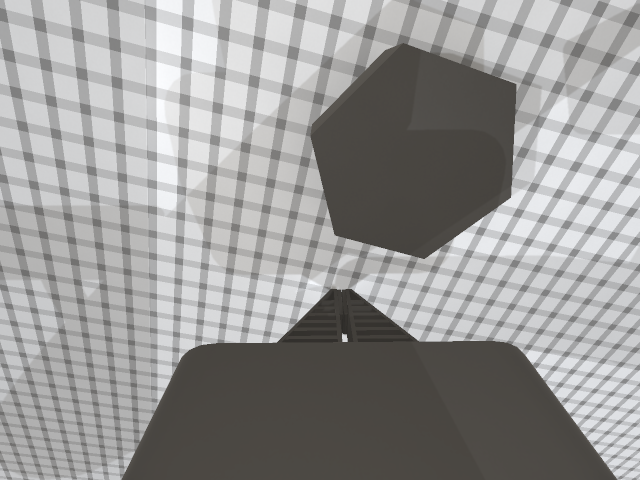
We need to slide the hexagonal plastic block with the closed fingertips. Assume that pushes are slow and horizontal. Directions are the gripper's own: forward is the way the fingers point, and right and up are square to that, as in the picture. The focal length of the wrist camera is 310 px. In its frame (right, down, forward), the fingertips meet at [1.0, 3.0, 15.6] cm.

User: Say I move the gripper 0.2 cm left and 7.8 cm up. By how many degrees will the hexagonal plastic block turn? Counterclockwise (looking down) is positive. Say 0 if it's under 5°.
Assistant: -30

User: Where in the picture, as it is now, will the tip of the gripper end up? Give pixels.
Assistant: [340, 138]

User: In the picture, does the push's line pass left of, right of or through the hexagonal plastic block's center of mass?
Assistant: Left of it

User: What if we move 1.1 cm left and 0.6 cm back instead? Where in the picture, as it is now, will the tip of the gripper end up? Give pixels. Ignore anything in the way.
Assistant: [318, 307]

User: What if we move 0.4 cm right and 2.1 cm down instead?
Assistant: [346, 330]

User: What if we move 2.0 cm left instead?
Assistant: [300, 299]

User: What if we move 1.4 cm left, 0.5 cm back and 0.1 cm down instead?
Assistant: [312, 307]

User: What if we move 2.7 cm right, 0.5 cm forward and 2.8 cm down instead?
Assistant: [387, 332]
